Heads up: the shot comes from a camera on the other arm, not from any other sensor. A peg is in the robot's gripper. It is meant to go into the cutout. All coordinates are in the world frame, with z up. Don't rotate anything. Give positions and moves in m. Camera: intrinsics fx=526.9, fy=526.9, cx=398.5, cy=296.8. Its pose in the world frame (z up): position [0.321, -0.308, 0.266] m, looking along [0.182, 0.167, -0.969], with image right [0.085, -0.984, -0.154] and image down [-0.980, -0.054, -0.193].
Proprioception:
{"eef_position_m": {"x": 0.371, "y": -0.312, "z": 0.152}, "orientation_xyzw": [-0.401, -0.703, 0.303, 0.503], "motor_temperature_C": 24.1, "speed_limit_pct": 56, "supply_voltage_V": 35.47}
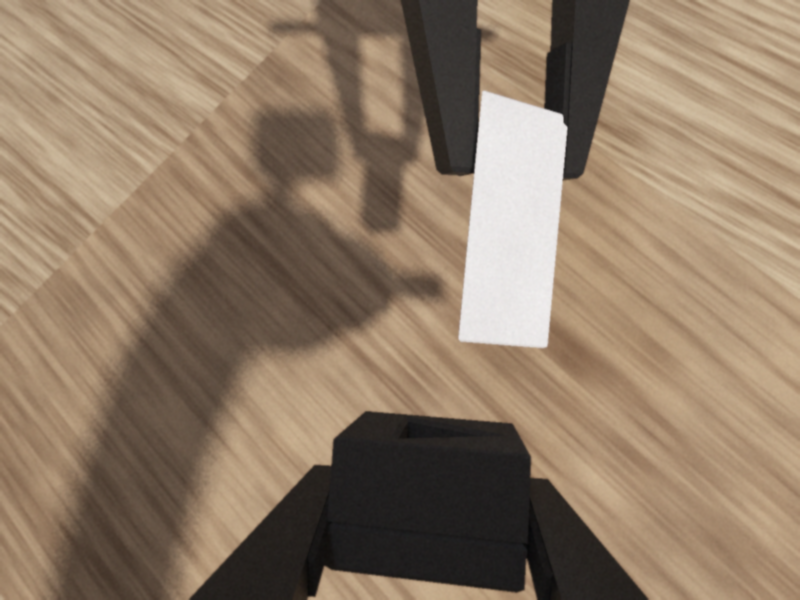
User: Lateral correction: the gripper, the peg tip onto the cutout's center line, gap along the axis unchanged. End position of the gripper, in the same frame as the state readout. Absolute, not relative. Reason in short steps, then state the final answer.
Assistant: Now at {"x": 0.371, "y": -0.312, "z": 0.152}
Move by {"x": -0.001, "y": 0.010, "z": 0.010}
x: 0.371 - 0.001 = 0.370
y: -0.312 + 0.010 = -0.302
z: 0.152 + 0.010 = 0.162
So: {"x": 0.370, "y": -0.302, "z": 0.162}
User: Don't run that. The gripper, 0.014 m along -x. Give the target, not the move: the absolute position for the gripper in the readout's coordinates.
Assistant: {"x": 0.357, "y": -0.312, "z": 0.152}
